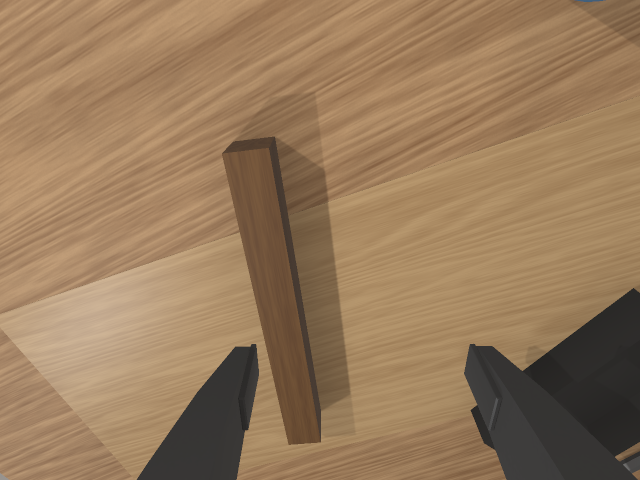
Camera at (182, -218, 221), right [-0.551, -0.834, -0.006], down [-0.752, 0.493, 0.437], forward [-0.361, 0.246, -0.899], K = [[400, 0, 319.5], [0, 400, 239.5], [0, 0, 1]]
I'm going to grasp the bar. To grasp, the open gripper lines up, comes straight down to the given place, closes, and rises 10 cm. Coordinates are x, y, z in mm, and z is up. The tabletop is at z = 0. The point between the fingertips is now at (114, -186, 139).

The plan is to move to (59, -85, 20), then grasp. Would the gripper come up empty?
Yes

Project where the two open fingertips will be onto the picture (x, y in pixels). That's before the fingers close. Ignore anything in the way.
(212, 349) and (297, 349)

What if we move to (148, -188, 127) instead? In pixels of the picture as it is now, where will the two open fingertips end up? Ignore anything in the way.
(191, 239) and (402, 238)

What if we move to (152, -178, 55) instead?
(217, 169) and (346, 168)
